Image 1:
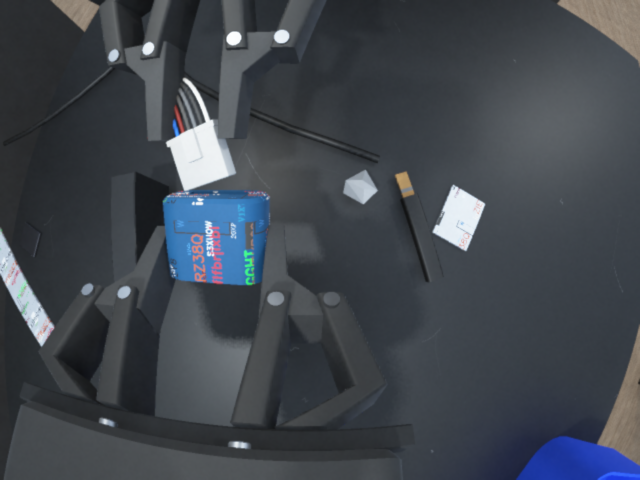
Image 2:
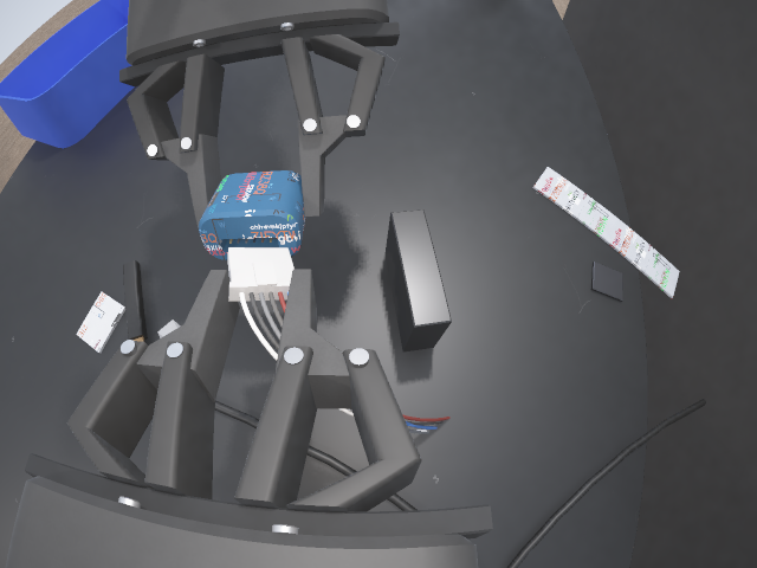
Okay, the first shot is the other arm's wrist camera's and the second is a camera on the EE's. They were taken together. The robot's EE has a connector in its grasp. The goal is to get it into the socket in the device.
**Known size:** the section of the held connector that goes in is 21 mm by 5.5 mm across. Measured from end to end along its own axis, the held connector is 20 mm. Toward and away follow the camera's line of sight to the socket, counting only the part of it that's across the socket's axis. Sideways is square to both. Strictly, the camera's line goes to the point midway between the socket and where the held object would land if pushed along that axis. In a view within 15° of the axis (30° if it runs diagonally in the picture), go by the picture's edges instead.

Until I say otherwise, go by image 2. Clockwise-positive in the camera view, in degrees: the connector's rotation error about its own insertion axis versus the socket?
17°
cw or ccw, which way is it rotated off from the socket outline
cw
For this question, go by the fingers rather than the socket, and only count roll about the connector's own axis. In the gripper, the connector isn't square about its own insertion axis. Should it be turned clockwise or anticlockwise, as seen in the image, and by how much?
anticlockwise, 17°
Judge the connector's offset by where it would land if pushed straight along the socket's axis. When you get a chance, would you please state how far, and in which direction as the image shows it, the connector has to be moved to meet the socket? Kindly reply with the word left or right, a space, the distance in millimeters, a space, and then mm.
left 4 mm
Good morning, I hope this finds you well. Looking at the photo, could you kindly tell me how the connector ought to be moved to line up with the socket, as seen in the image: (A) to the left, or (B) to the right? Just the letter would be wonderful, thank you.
A
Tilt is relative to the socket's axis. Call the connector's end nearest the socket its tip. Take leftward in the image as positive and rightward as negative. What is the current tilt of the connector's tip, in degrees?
16°
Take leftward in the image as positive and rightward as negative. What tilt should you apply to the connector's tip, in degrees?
-16°
